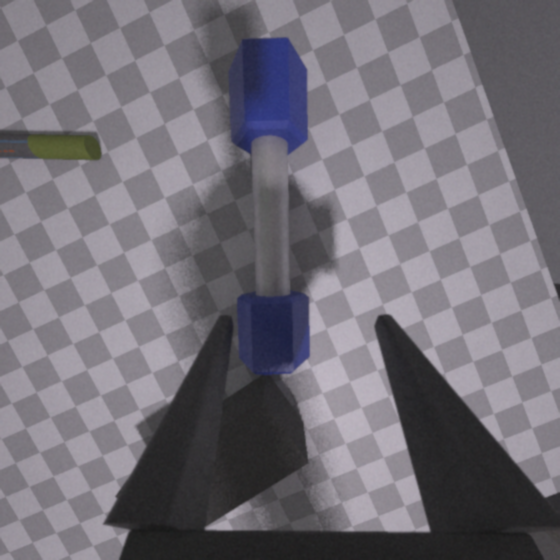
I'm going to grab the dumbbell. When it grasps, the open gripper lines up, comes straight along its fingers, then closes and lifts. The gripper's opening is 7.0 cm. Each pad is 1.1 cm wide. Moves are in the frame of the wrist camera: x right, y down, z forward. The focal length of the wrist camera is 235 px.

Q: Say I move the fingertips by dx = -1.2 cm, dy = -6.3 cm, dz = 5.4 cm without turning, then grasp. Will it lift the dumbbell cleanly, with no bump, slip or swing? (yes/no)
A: yes

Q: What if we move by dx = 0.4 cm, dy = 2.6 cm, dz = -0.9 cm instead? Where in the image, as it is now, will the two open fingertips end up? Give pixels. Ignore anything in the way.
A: (237, 381) and (392, 381)

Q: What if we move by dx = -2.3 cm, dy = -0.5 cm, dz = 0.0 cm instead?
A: (185, 312) and (328, 311)
